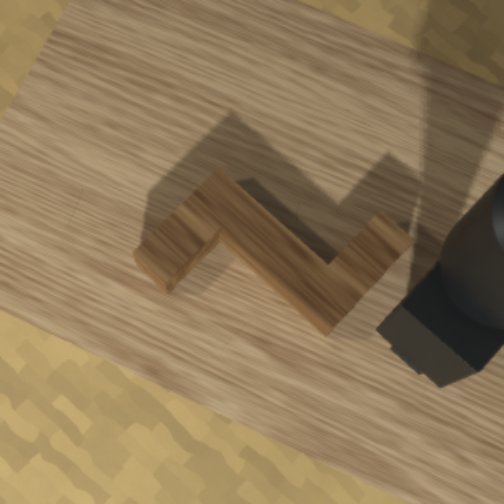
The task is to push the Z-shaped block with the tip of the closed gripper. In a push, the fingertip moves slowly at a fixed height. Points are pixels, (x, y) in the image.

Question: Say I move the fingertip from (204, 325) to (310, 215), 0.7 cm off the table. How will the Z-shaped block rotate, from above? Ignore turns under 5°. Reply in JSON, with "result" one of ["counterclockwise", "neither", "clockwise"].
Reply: {"result": "neither"}
